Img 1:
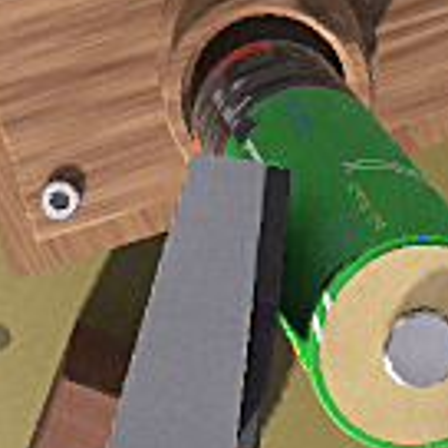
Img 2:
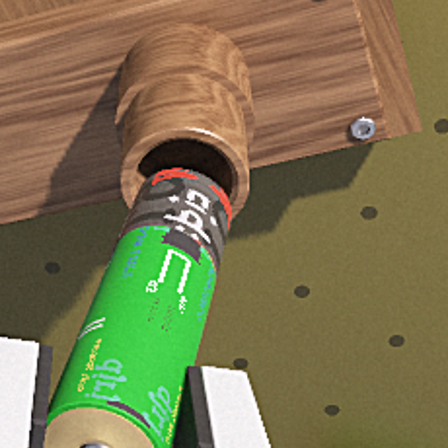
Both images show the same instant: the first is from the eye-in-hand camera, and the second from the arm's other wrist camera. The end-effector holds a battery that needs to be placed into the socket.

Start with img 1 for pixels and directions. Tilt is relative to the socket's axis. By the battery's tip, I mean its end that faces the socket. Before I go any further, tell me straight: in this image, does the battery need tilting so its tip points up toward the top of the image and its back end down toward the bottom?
No
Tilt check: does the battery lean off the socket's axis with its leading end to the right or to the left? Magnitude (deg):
Left, 10 degrees
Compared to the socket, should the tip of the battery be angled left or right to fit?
Right.
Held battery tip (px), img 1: [270, 117]
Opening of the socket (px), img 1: [268, 95]
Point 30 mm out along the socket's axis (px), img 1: [272, 166]
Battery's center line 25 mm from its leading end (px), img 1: [316, 187]
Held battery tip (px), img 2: [183, 210]
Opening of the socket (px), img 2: [183, 184]
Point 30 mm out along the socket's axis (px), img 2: [183, 279]
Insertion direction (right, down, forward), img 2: [0.13, -0.45, 0.89]
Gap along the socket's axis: 9.4 mm
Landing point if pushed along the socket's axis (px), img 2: [183, 182]
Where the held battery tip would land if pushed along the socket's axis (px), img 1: [269, 97]
